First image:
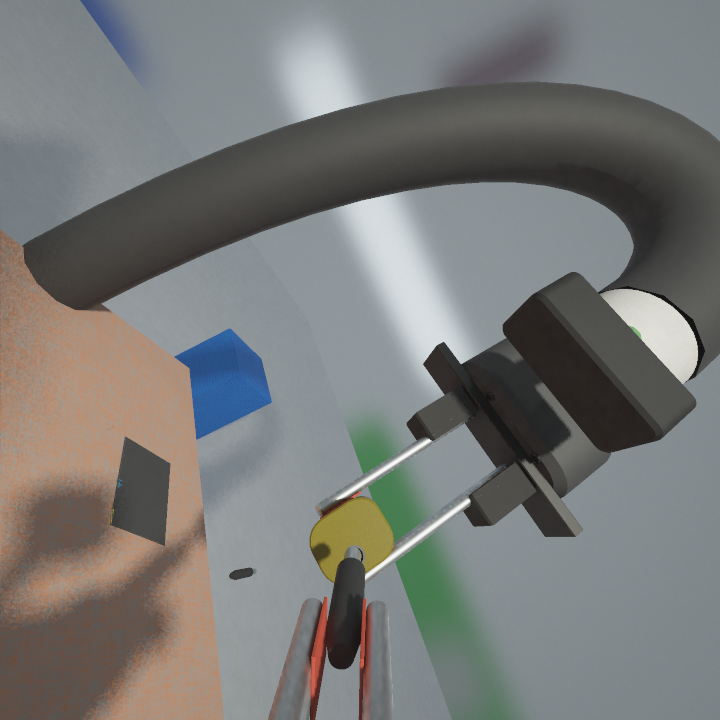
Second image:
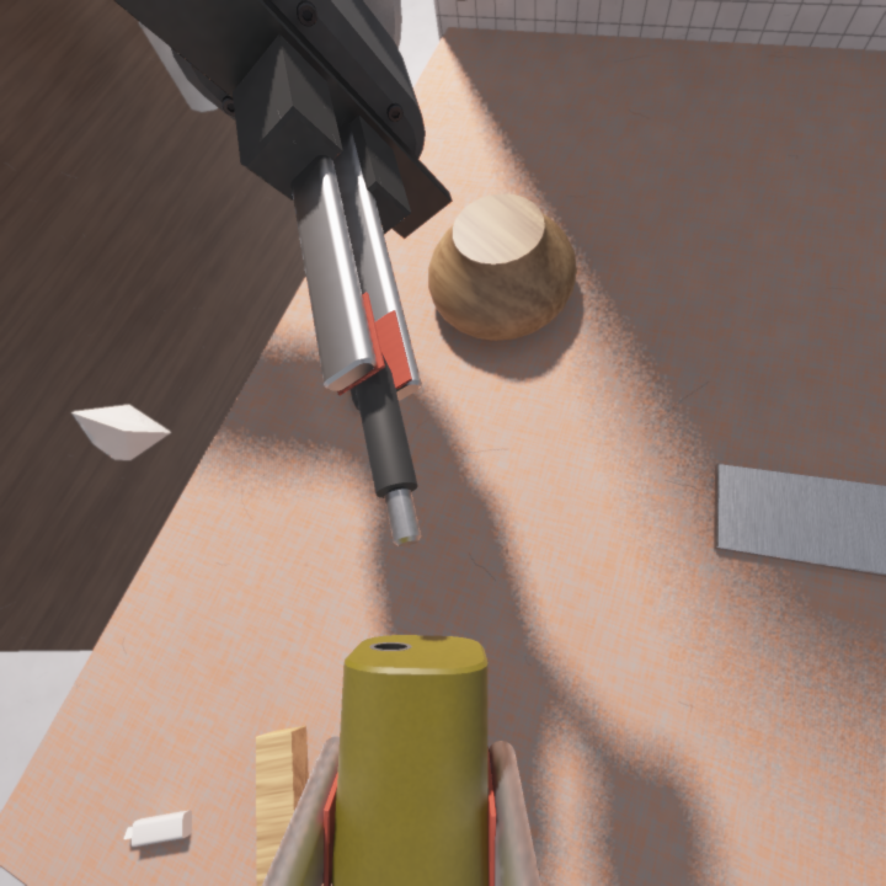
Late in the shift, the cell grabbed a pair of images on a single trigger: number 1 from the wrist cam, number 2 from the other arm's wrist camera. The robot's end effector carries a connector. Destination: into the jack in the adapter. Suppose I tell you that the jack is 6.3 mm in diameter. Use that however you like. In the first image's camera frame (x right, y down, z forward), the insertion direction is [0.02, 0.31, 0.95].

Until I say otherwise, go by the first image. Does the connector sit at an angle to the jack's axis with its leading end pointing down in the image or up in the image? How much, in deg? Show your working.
Leading end at [353, 554]
30 mm back along its center line: [346, 612]
If it were straight, that would be at [348, 571]
The difference has a component of 41.6 px down in the image
At about 4.48 px/mm, that's 41.6 / 4.48 = 9.3 mm
Its rear end leans asin(9.3 / 30) = 18° that way, so its leading end points up in the image
=> up, 18°

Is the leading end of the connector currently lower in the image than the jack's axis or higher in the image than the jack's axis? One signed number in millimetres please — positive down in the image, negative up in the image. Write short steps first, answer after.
Leading end at [353, 554], jack at [354, 556]
Gap along the axis ≈ 19.1 mm
Pushed straight in, it lands at [354, 546]
Its miss has a component of 10.1 px up in the image
Scale that way ≈ 2.97 px/mm
Offset = 10.1 / 2.97 = 3.4 mm
=> -3.4

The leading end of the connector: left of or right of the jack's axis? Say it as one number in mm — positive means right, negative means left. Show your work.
Leading end at [353, 554], jack at [354, 556]
Gap along the axis ≈ 19.1 mm
Pushed straight in, it lands at [354, 546]
Its miss has a component of 0.1 px right
Scale that way ≈ 2.7 px/mm
Offset = 0.1 / 2.7 = 0.0 mm
=> 0.0
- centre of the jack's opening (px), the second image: [390, 646]
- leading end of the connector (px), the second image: [408, 543]
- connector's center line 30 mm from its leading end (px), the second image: [379, 408]
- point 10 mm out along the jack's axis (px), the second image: [392, 591]
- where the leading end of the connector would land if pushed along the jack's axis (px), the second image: [404, 649]

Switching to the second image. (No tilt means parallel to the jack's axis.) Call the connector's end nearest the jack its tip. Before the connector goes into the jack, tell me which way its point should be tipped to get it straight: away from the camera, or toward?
Away

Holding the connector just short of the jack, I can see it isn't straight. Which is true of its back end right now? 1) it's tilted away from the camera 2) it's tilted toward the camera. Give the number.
1
